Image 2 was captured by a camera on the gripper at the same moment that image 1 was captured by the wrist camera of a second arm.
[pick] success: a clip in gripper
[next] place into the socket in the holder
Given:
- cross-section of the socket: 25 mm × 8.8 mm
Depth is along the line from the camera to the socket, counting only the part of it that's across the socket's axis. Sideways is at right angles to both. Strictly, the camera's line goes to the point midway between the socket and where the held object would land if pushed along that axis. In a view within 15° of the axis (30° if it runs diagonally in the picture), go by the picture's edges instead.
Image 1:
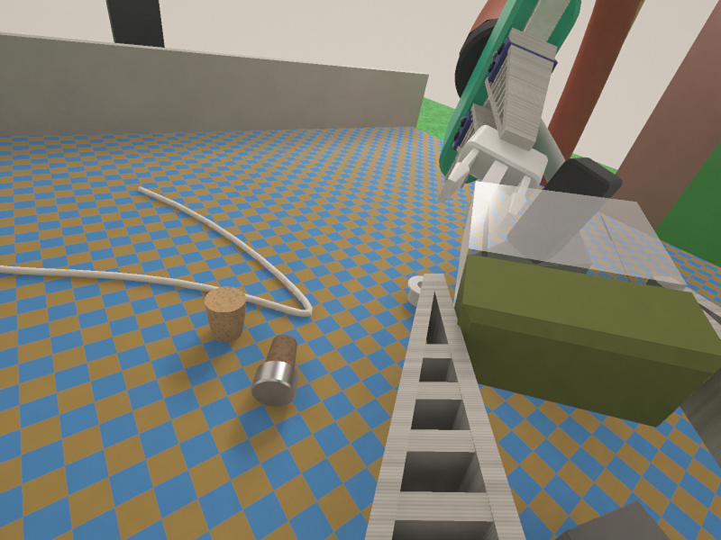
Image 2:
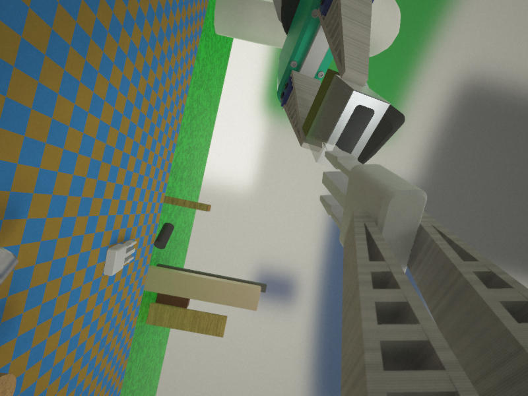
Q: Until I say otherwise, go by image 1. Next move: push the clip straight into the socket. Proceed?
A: No. Swing the clip's tail end 11° to the left and 4° nearer to the camera, pivoting on its tip. Roll it 17° clockwise, as seen from its tail end. Shift the clip 16 mm to the right and 2 mm nearer to the camera. Then slide it straight in.
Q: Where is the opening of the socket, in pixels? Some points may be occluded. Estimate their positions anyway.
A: (540, 223)
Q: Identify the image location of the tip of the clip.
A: (474, 207)
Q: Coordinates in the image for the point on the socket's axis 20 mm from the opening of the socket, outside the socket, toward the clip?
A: (533, 186)
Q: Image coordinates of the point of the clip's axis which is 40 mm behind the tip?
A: (503, 160)
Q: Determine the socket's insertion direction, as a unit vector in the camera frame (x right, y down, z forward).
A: [-0.28, 0.61, -0.74]
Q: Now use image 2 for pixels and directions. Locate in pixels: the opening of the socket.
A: (351, 135)
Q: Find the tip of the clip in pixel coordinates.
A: (331, 176)
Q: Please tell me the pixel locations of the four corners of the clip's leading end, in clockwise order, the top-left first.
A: (325, 150), (343, 150), (336, 199), (319, 200)
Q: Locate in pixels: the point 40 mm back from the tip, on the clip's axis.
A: (378, 225)
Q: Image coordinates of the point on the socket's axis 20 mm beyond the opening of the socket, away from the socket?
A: (367, 156)
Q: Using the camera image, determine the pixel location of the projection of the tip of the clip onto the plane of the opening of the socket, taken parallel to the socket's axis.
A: (323, 160)
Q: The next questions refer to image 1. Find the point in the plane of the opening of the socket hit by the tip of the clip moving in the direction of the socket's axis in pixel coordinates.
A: (472, 232)
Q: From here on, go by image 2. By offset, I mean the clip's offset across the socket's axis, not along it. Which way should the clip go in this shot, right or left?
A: It should go right.
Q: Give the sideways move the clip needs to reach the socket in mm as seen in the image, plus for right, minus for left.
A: +15 mm
